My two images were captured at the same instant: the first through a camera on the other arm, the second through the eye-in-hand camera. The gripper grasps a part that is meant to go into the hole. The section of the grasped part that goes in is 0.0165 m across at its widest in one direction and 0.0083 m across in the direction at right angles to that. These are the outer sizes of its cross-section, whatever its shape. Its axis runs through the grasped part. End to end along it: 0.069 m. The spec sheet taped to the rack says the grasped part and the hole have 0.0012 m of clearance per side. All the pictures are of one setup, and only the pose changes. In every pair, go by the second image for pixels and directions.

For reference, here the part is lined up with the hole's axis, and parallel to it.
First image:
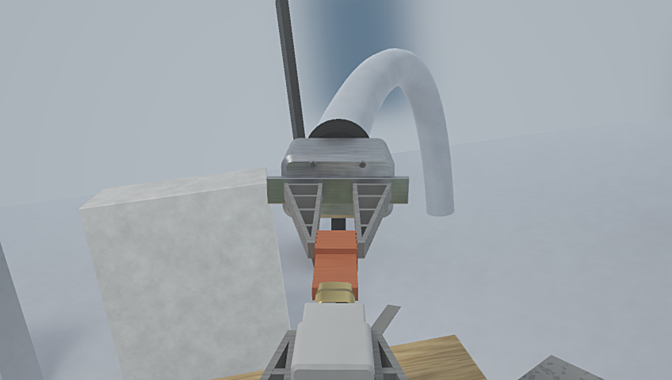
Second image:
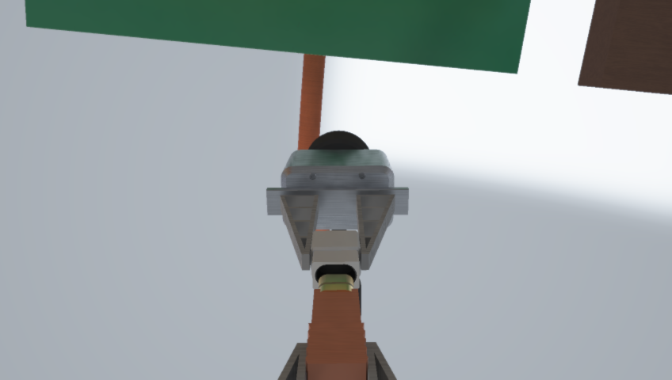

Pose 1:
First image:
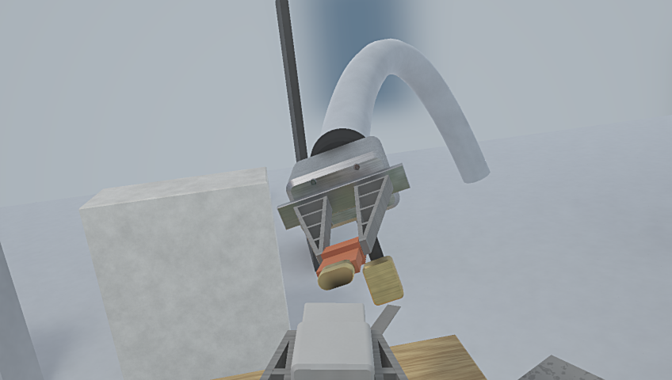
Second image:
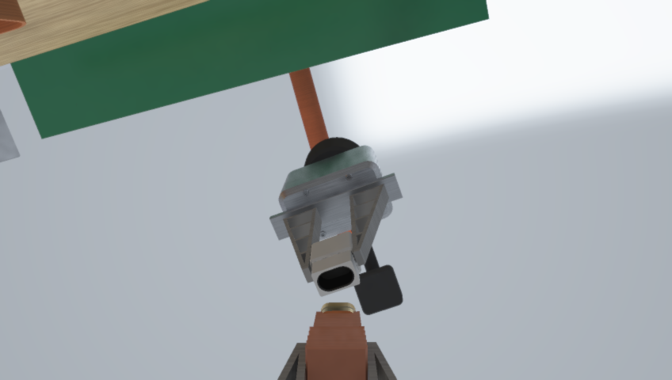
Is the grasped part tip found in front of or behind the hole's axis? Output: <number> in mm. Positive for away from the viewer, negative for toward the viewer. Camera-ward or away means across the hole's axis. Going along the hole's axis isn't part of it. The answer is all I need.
2.7
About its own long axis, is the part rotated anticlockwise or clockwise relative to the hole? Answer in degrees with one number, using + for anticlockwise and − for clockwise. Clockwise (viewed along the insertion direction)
-19.9
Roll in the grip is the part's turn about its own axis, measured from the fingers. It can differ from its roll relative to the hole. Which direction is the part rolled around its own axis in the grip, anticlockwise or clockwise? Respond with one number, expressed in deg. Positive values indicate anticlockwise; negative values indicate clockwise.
-0.1
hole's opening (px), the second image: x=335, y=278
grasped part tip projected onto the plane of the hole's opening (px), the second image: x=337, y=283
